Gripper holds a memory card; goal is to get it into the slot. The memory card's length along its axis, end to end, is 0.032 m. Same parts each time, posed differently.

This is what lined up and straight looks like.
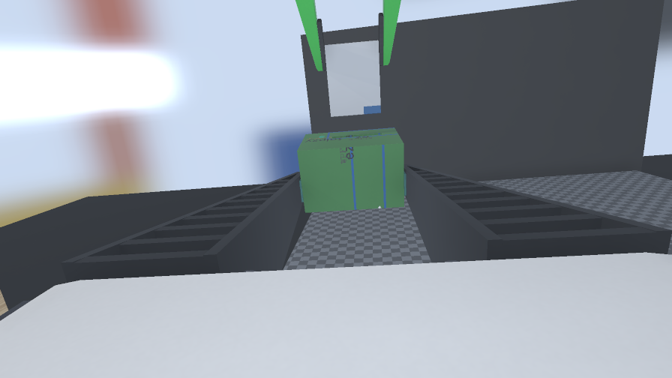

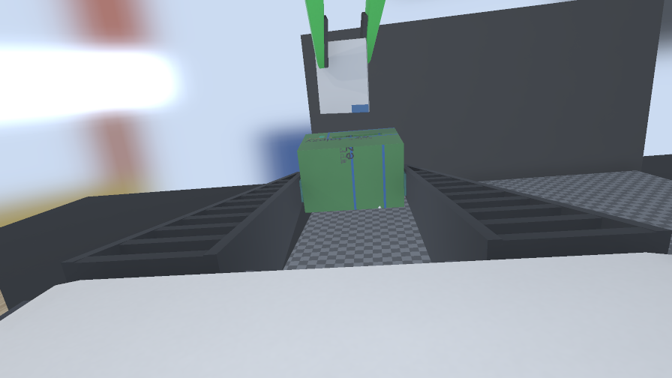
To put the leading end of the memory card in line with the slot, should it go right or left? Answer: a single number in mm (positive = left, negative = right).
-5
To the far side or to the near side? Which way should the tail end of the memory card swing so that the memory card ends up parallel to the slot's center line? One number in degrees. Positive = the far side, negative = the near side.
-2
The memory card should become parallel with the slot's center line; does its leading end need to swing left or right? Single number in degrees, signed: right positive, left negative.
0
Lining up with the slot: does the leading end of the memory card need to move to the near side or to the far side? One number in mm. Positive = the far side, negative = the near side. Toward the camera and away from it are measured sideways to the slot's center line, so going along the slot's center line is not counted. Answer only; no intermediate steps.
0
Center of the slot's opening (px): (357, 135)
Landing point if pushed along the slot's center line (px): (346, 136)

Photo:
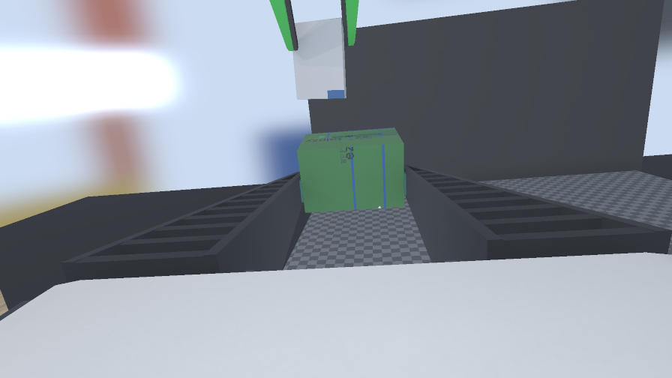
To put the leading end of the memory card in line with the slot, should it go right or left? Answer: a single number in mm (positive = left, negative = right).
-16
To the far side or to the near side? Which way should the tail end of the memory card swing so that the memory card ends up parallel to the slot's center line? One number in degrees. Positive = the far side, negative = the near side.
-2
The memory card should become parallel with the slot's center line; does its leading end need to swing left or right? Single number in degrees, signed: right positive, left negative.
2
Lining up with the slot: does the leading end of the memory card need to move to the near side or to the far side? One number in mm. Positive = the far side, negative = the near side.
7
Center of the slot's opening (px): (357, 135)
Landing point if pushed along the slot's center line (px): (325, 141)
